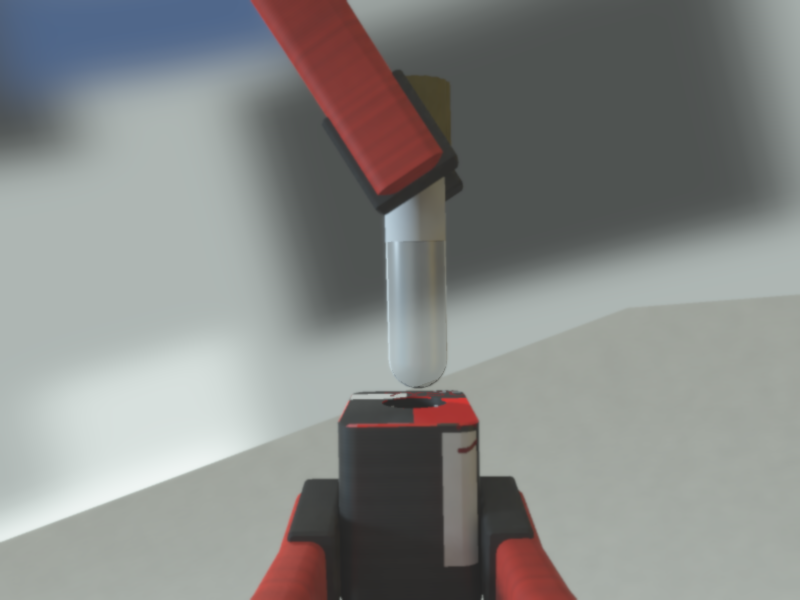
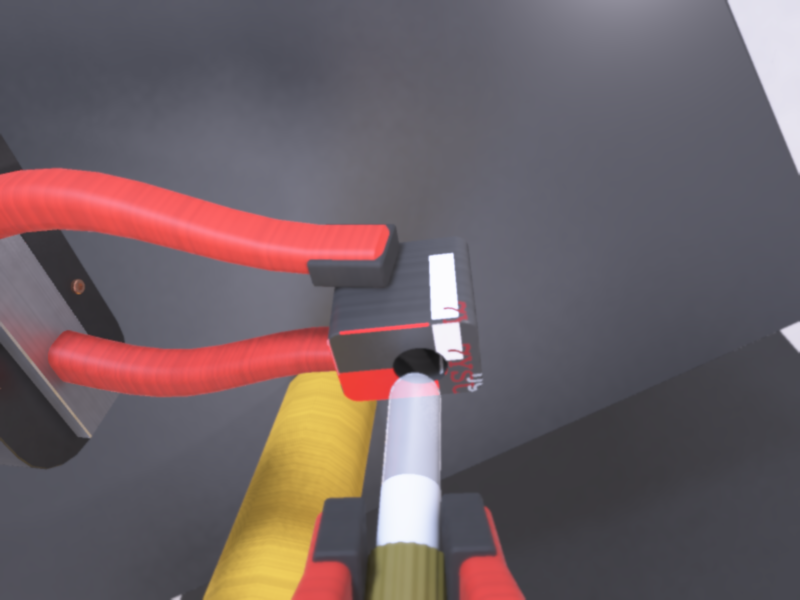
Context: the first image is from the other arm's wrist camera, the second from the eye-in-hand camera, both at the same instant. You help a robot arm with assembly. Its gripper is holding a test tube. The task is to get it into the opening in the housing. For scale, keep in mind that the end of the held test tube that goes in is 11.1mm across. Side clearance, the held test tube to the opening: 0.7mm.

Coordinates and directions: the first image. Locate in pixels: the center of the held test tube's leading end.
(418, 387)
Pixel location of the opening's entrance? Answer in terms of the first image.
(414, 402)
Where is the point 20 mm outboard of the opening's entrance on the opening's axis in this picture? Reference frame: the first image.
(412, 297)
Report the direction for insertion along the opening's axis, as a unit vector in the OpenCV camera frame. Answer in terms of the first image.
[0.02, 1.00, 0.02]
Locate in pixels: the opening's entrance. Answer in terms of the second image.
(420, 367)
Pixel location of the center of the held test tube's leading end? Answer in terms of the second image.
(416, 380)
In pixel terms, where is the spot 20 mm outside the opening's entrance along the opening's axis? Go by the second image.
(421, 441)
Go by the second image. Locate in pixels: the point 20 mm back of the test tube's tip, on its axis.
(412, 456)
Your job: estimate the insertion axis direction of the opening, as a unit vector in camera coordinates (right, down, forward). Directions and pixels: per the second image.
[0.01, -0.67, 0.74]
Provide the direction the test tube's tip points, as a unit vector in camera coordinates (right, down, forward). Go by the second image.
[0.05, -0.67, 0.74]
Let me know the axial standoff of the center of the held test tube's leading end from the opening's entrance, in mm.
3.0
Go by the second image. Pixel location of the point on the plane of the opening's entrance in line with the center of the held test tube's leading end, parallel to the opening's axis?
(415, 369)
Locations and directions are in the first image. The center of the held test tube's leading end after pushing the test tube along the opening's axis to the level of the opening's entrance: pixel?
(418, 403)
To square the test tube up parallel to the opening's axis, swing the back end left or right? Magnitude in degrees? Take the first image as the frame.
0 degrees
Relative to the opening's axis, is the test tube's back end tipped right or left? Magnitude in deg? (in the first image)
0 degrees
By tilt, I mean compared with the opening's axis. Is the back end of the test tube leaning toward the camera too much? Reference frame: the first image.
Yes
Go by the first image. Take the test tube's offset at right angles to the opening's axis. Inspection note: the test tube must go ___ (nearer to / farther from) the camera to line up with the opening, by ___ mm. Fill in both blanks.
Farther from, 1.1 mm
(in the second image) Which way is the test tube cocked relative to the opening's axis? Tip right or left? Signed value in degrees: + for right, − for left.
3
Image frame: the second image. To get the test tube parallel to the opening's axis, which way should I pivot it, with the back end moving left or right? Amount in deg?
3 degrees right
